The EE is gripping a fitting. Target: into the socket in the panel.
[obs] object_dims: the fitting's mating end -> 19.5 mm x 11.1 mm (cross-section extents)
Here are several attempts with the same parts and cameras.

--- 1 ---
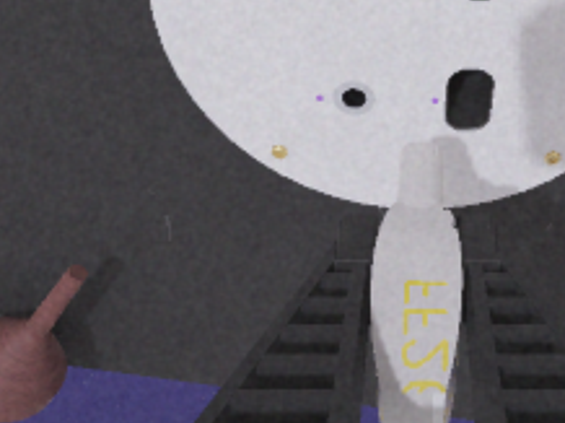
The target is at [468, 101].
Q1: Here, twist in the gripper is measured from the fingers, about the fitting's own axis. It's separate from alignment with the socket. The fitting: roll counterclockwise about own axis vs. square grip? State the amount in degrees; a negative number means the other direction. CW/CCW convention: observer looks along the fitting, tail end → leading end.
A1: 0
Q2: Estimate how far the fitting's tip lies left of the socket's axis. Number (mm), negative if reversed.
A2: 13

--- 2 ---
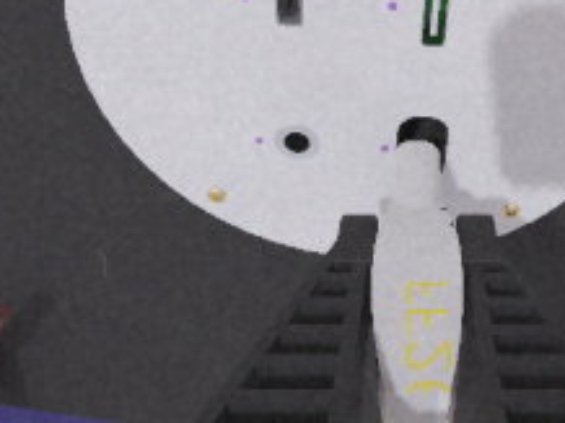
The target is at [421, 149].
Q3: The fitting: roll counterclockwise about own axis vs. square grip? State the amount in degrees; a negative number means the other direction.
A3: 0
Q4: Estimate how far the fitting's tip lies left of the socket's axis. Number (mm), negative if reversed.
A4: 1

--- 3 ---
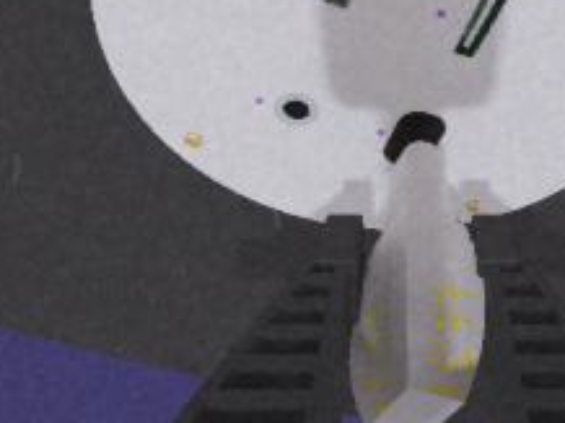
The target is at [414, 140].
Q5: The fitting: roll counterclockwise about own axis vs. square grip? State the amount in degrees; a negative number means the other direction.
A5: -28
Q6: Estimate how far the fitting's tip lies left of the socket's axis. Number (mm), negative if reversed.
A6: 0

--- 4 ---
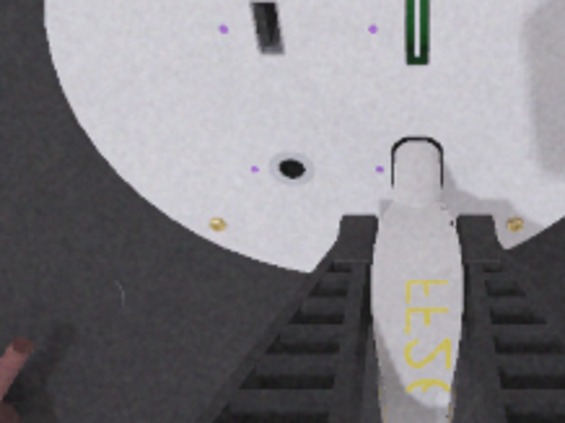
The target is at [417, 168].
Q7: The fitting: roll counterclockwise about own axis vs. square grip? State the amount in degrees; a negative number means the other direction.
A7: 0
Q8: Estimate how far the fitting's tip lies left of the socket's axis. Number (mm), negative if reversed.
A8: 0

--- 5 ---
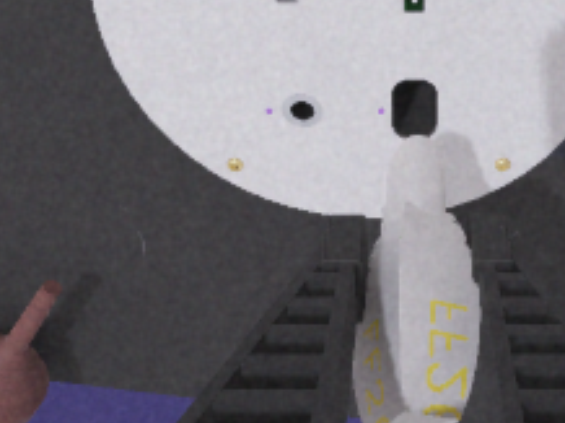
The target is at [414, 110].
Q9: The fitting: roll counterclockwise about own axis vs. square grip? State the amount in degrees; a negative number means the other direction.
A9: -24
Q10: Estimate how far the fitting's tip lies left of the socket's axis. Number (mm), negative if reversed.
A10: 0

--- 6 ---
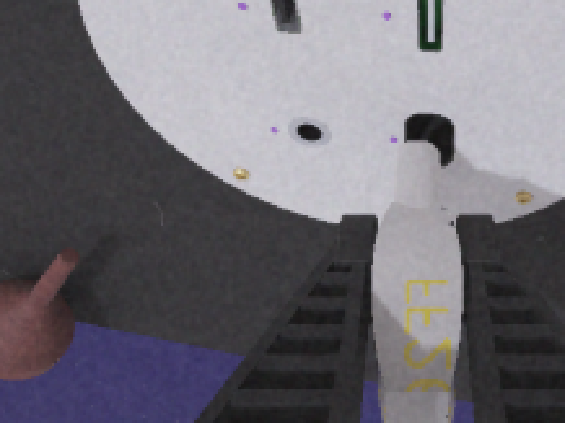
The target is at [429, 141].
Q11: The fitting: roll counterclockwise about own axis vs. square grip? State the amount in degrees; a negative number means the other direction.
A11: 0
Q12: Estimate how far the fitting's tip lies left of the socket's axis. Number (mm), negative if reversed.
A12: 2

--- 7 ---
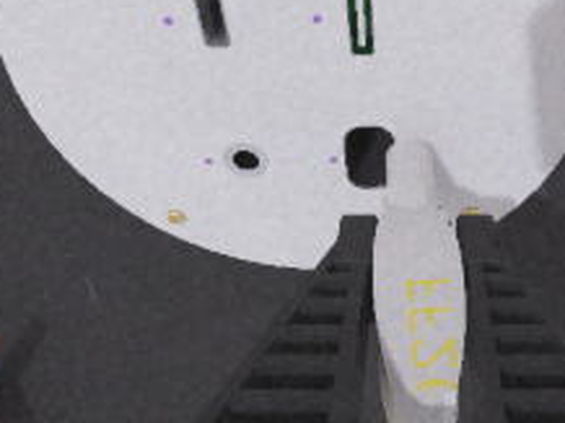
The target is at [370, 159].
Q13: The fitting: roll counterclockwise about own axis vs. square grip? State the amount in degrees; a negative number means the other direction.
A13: 0
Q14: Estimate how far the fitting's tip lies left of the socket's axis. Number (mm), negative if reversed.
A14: -10
